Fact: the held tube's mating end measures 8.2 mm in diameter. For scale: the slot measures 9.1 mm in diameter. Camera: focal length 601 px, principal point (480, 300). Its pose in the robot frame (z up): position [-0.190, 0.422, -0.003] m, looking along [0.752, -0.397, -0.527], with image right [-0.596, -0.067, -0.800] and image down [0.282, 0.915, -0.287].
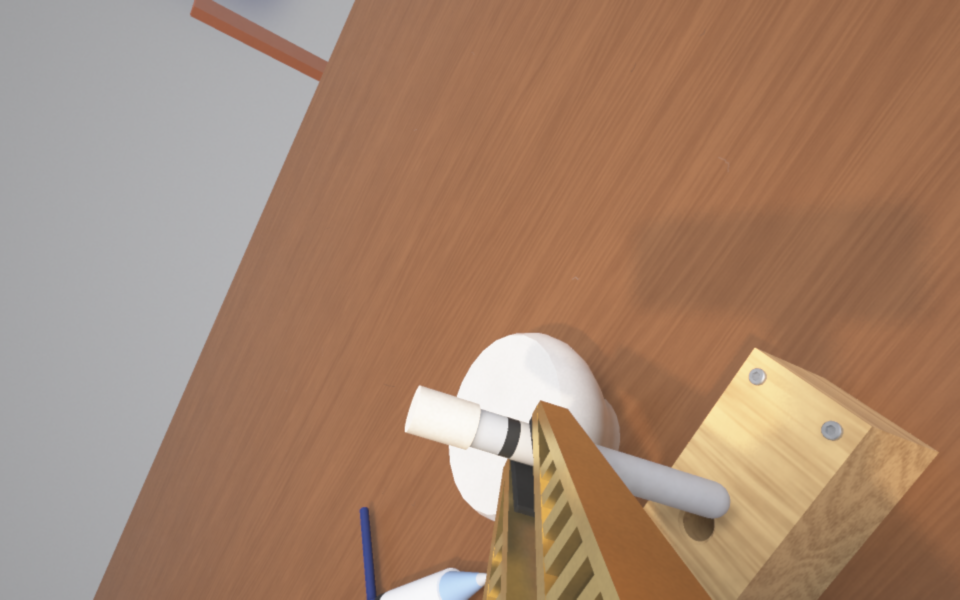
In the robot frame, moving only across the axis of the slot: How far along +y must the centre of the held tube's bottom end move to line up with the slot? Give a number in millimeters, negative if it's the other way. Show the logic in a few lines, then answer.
Move toward the bottom of the picture ≈ 5.2 mm, along [0.16, 0.99, 0.00]
Move to the far side ≈ 14.1 mm, along [0.99, -0.16, 0.00]
y: 5.2 × 0.99 + 14.1 × -0.16 = 2.9 mm
=> 2.9
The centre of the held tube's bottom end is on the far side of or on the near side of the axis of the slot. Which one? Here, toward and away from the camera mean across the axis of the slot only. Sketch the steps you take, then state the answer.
Tip at (726, 503), slot at (696, 521)
Gap along the axis ≈ 9.5 mm
Pushed straight in, it lands at (749, 508)
Its miss has a component of 52.9 px to the near side
Scale that way ≈ 3.76 px/mm
Offset = 52.9 / 3.76 = 14.1 mm
=> near side
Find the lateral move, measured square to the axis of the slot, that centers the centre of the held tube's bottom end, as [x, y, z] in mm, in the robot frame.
[14.7, 2.9, 0.0]
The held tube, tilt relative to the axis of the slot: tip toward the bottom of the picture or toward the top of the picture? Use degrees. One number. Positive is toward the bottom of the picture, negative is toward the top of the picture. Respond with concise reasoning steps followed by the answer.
Tip at (726, 503)
50 mm back along its center line: (523, 442)
If it were straight, that would be at (566, 474)
The difference has a component of 27.9 px toward the top of the picture
At about 5.21 px/mm, that's 27.9 / 5.21 = 5.4 mm
Its back end leans asin(5.4 / 50) = 6° that way, so its tip points toward the bottom of the picture
=> 6
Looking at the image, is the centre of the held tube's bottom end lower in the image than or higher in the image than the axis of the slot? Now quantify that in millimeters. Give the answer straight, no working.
5.2 mm higher
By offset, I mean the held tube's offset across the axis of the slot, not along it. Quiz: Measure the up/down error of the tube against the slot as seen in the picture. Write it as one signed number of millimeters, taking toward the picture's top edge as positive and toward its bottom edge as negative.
+5.2 mm
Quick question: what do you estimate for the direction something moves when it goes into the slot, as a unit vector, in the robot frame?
[0.00, 0.00, -1.00]
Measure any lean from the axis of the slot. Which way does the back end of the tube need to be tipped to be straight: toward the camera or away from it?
The back end needs to be tipped toward the camera.
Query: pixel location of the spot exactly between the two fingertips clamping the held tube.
(534, 439)
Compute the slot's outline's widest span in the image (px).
39
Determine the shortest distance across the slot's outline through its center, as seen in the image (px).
31
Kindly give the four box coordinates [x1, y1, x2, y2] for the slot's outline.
[681, 502, 712, 541]
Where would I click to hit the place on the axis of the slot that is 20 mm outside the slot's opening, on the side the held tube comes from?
(644, 513)
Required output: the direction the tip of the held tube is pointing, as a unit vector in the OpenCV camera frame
[0.93, 0.32, 0.18]
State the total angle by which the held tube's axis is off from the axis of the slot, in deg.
22
